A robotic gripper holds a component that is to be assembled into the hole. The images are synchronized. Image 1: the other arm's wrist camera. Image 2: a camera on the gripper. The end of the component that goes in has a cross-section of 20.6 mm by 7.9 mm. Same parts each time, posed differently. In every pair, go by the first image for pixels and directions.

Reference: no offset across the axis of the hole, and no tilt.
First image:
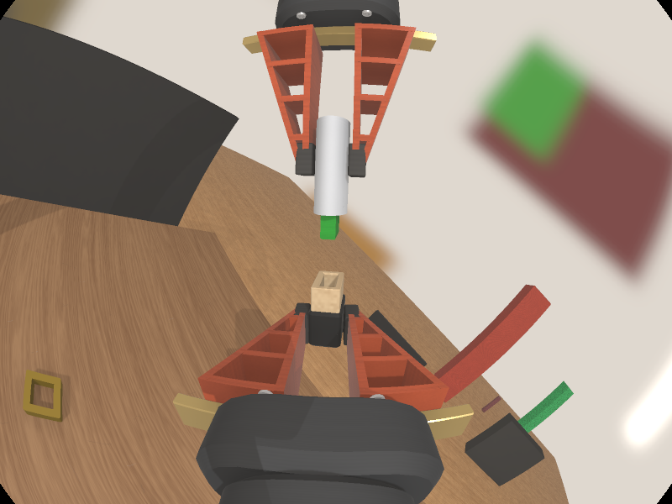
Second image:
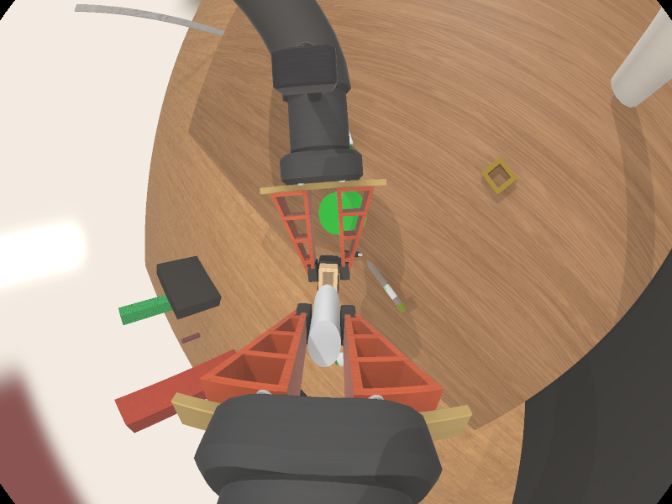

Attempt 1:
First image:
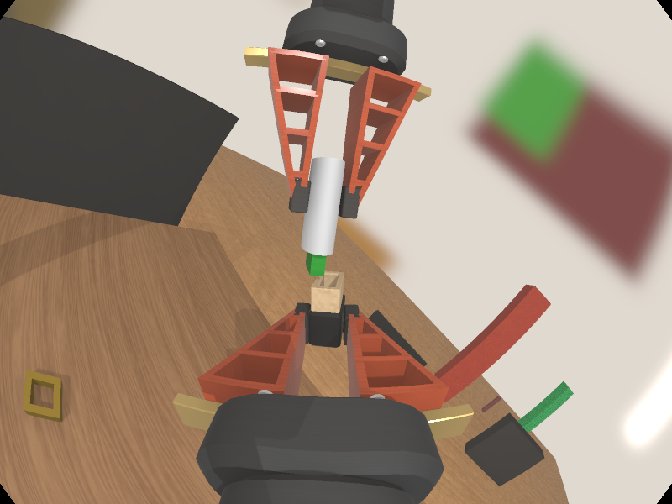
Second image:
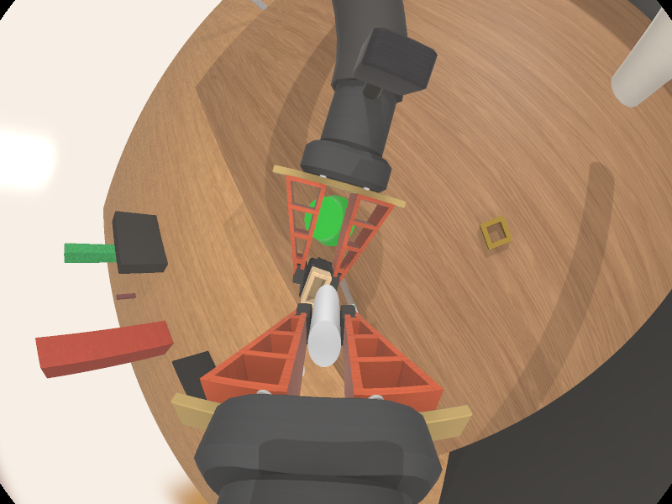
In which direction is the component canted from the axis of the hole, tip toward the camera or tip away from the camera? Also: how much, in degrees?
2 deg toward
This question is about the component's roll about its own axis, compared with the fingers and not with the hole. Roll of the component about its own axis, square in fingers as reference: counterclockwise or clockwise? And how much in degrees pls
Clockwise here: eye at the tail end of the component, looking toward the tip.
0 deg
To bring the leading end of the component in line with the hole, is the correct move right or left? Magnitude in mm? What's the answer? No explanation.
9 mm right
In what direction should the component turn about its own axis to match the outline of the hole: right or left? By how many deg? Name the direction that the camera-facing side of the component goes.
19 deg left
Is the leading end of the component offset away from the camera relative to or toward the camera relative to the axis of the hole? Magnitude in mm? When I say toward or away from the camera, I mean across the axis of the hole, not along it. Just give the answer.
1 mm away
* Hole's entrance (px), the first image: (328, 279)
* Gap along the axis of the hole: 5 mm

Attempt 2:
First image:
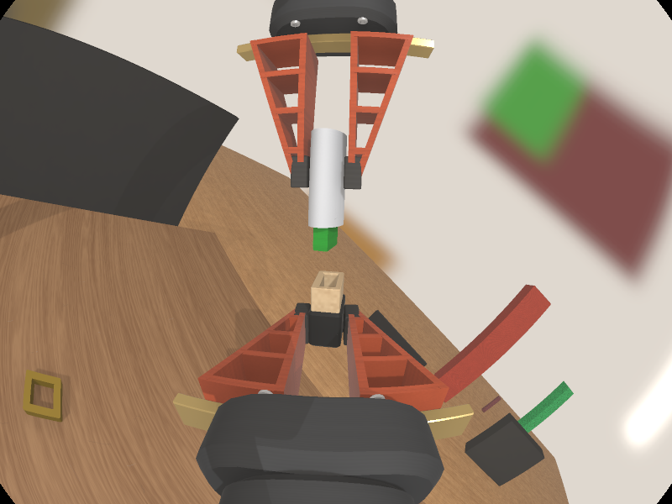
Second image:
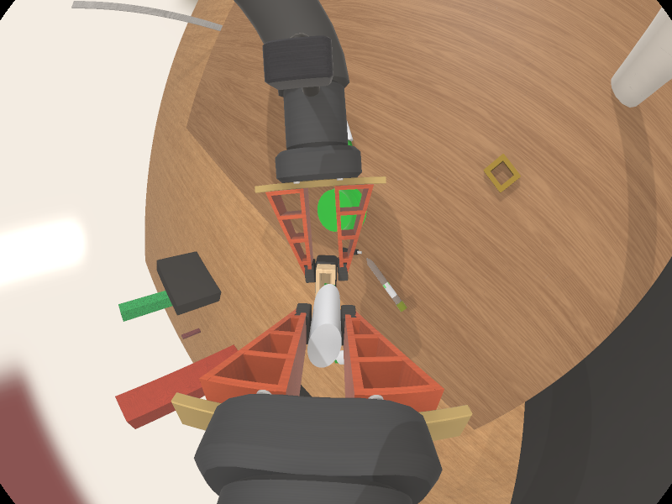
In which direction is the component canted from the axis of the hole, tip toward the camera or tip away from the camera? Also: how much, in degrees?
1 deg toward
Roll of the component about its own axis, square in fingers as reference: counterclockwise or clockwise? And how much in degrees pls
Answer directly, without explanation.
9 deg clockwise
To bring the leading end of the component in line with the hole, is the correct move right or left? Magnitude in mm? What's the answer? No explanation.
2 mm right
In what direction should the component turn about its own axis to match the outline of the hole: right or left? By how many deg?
9 deg right
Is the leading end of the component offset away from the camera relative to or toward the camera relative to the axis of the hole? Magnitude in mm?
0 mm
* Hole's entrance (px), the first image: (328, 279)
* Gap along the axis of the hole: 19 mm

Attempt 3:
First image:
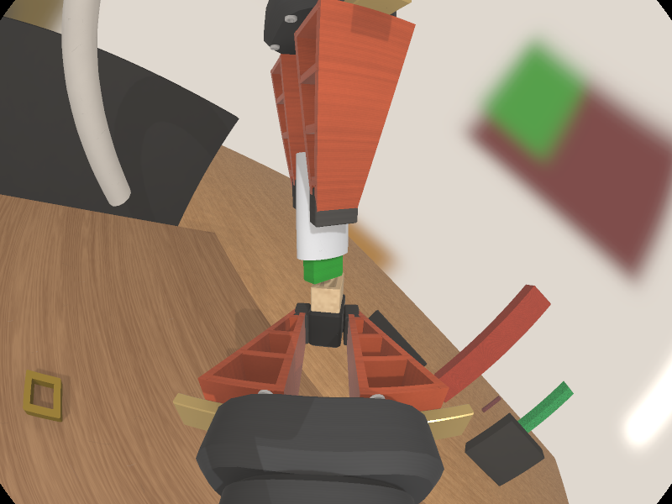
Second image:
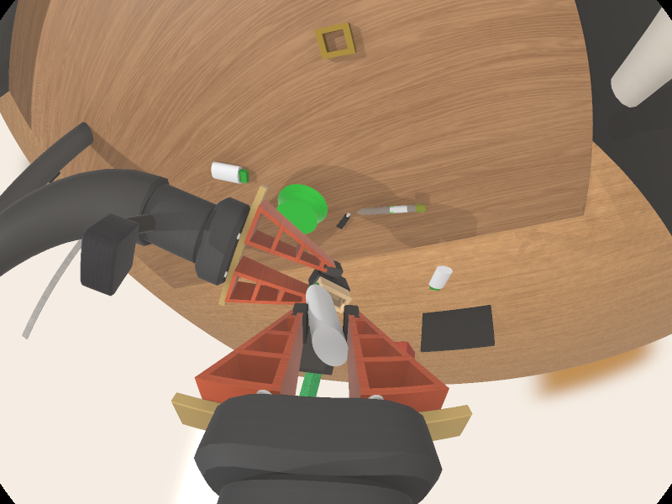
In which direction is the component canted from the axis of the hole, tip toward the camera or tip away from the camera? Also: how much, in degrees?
2 deg toward
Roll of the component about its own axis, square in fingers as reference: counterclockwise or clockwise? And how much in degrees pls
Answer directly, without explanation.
22 deg counterclockwise
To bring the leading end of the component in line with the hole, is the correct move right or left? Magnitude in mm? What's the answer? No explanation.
3 mm right
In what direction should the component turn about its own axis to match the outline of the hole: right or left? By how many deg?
38 deg right
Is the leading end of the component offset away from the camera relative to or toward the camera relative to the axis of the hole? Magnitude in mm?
14 mm toward
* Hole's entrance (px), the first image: (328, 279)
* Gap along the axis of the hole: 6 mm

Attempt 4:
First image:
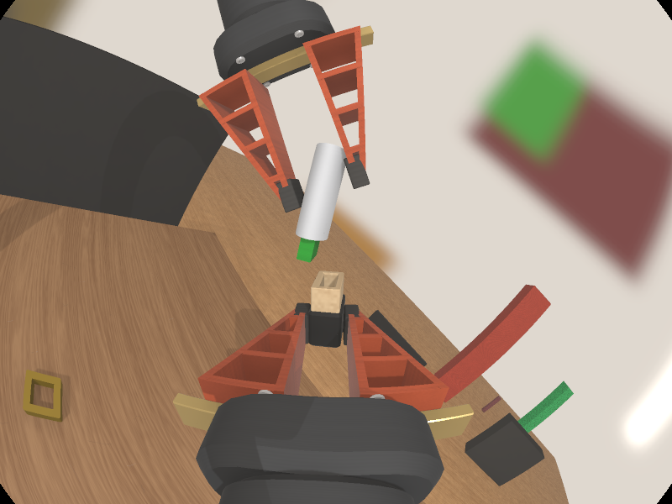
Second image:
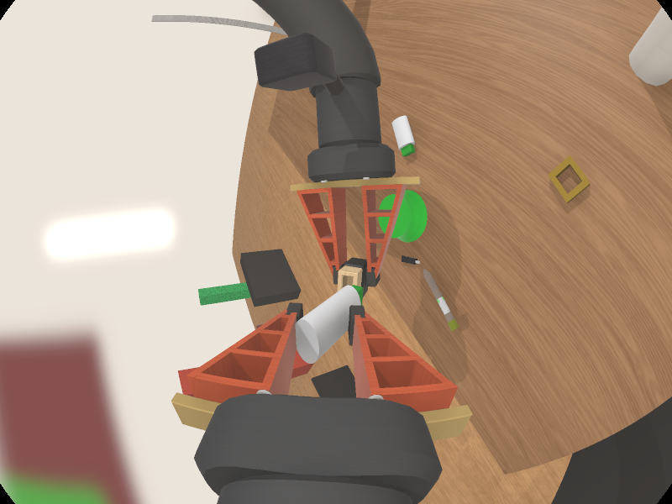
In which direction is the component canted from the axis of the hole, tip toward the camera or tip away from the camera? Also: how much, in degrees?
2 deg toward
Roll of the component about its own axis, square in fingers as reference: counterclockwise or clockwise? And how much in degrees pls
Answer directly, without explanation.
2 deg counterclockwise
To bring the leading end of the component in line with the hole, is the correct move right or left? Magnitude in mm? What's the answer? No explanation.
13 mm right
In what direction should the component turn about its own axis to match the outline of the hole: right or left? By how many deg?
0 deg
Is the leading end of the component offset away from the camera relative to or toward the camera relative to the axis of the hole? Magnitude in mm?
2 mm away
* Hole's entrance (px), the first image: (328, 279)
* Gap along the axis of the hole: 13 mm

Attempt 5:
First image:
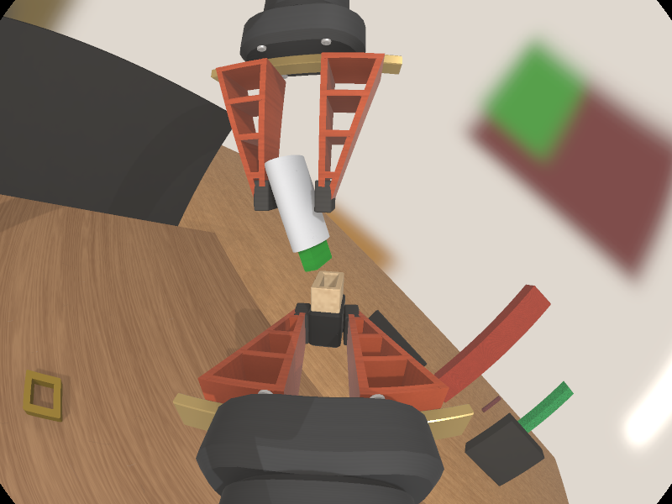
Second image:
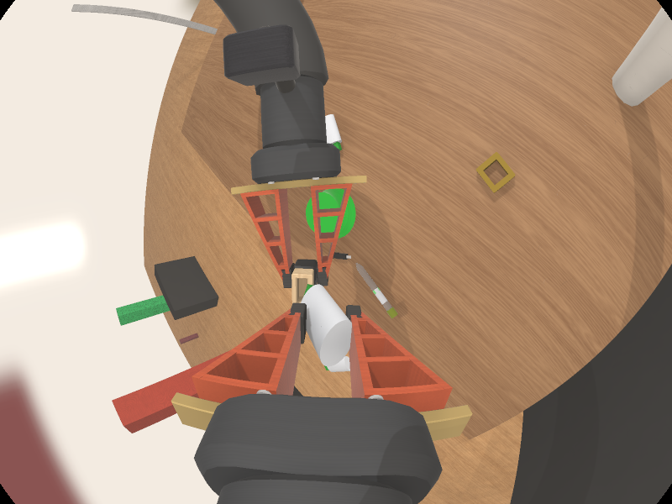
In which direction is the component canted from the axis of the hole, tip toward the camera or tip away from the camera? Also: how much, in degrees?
4 deg toward
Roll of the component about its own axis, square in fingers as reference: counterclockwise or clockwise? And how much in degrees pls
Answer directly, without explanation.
18 deg clockwise
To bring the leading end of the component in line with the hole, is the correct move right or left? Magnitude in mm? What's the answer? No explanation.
6 mm right
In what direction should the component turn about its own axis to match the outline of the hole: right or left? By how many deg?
18 deg right
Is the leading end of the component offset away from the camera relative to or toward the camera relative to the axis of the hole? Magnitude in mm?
1 mm away
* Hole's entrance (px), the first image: (328, 279)
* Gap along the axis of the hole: 9 mm
